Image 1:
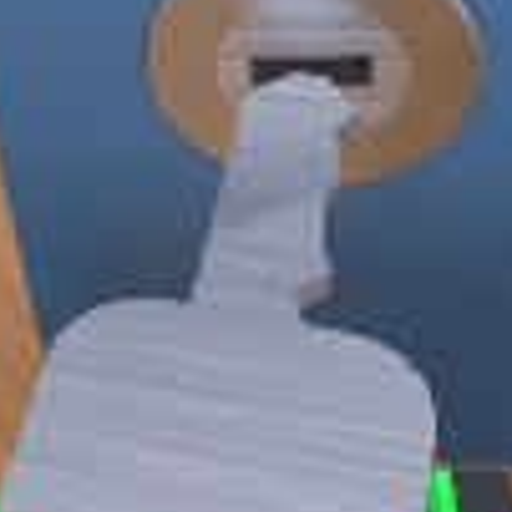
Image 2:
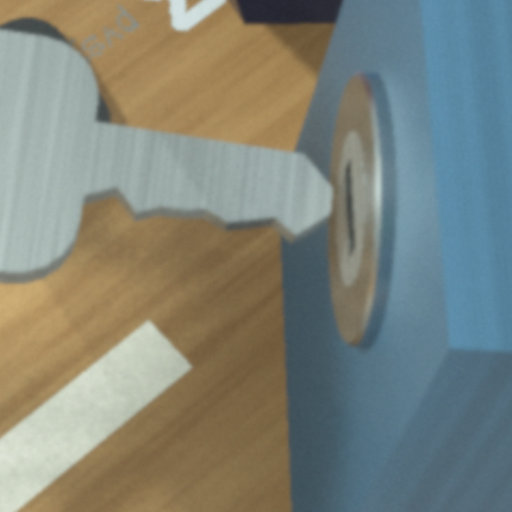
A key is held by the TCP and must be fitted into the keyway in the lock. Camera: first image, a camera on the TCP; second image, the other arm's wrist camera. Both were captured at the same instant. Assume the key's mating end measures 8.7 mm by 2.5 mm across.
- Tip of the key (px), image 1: (309, 87)
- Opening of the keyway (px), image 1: (311, 71)
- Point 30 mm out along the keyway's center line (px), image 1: (294, 401)
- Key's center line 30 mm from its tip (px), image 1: (233, 422)
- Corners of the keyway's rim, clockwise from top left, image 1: (249, 56), (371, 56), (372, 85), (251, 85)
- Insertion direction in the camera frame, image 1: [0.11, -0.63, 0.77]
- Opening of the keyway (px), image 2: (350, 208)
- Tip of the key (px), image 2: (329, 205)
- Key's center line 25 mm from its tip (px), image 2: (67, 164)
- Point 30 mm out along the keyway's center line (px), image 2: (33, 192)
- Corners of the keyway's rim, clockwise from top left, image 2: (350, 157), (355, 246), (350, 259), (345, 171)
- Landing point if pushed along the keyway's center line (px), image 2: (350, 207)
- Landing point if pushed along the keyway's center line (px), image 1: (310, 68)
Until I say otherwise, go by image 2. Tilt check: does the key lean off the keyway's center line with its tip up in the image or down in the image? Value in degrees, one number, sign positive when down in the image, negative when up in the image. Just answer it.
6
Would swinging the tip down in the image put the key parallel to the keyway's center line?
No
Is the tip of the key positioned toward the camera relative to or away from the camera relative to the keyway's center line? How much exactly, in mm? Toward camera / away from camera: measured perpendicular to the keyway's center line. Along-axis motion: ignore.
Toward, 0.2 mm
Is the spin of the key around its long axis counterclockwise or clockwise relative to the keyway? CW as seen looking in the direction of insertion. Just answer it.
Clockwise
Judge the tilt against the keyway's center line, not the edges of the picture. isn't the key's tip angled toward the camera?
yes
